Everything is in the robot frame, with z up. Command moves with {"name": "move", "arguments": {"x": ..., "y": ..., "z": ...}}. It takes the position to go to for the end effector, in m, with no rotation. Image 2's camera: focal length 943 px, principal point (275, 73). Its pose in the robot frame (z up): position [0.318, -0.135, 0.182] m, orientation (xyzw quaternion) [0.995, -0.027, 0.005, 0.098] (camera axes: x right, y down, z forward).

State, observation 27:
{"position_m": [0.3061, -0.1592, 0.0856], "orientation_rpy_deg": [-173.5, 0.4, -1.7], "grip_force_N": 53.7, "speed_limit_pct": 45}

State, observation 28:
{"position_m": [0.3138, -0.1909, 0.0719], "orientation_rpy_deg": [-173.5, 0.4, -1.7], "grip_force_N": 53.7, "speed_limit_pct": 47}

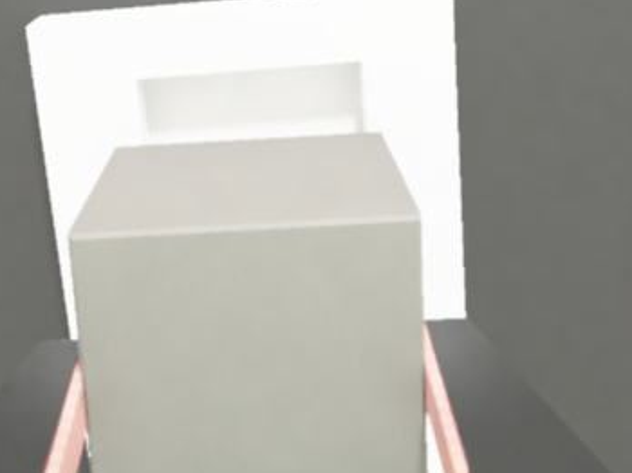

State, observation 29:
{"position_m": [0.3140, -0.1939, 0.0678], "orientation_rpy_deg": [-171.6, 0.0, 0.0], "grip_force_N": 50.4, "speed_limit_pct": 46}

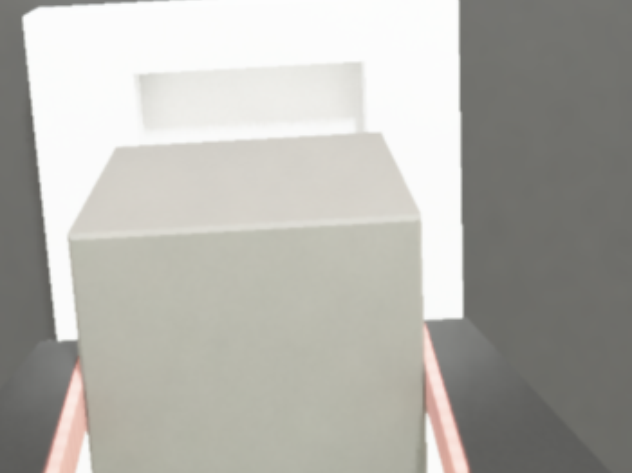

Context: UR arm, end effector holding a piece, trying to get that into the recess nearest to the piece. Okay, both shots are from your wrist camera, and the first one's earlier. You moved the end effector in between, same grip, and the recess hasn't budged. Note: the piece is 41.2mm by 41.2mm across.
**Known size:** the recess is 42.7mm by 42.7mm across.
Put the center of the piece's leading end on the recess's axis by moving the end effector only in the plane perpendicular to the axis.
{"name": "move", "arguments": {"x": 0.3141, "y": -0.1890, "z": 0.0678}}
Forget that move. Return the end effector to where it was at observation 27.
{"name": "move", "arguments": {"x": 0.3061, "y": -0.1592, "z": 0.0856}}
